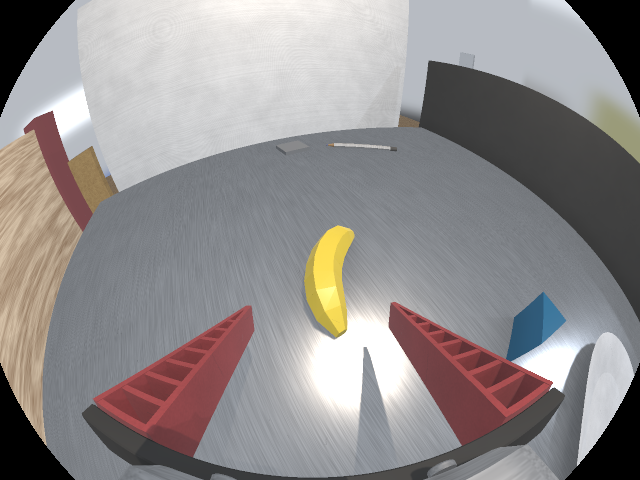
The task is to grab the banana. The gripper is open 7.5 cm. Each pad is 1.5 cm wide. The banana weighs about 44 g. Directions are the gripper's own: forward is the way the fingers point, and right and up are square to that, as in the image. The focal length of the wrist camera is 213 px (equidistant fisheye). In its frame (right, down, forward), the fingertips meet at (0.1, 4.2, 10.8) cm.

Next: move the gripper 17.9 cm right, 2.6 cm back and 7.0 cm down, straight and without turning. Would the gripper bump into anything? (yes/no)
yes
